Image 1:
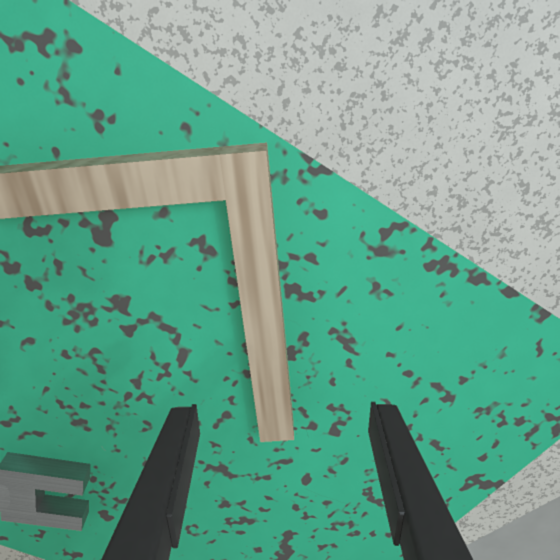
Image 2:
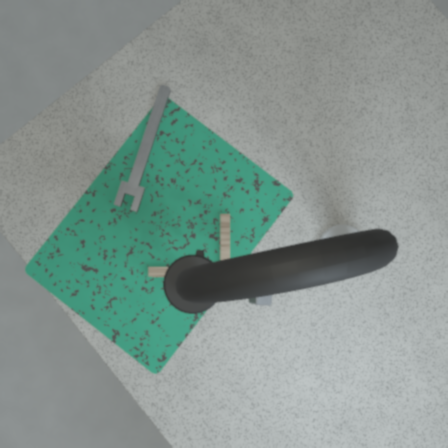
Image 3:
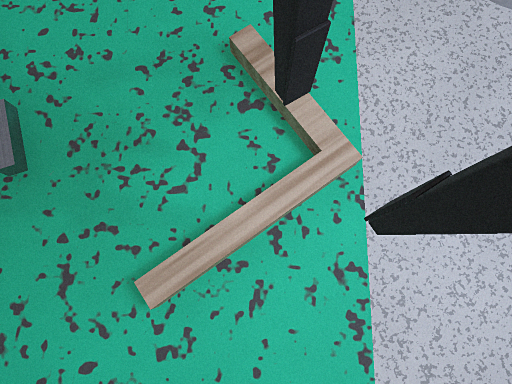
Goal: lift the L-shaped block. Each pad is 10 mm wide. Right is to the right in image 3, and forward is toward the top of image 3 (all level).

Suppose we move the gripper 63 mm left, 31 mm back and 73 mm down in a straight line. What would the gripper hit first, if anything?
Nothing
